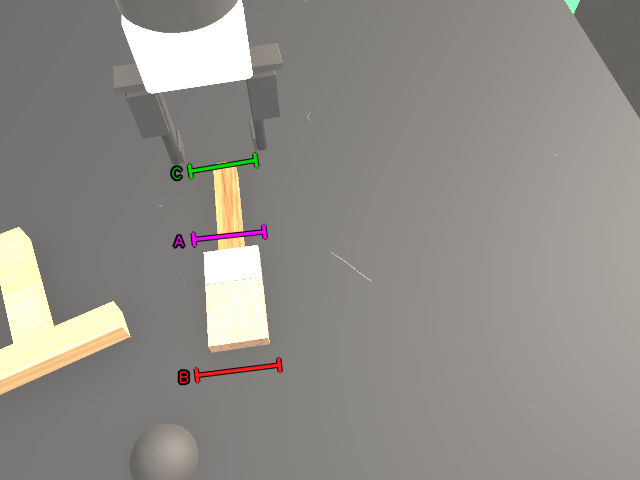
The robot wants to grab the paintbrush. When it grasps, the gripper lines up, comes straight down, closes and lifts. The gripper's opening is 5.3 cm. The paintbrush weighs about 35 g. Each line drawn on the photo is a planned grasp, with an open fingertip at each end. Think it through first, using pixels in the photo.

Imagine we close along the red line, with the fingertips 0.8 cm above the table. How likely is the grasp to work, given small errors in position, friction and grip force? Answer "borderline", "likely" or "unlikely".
Open fingertips: (196, 375) and (279, 365)
Way in: clear.
Between the pads: nothing. They close 0.7 cm to the side of it.
Answer: unlikely
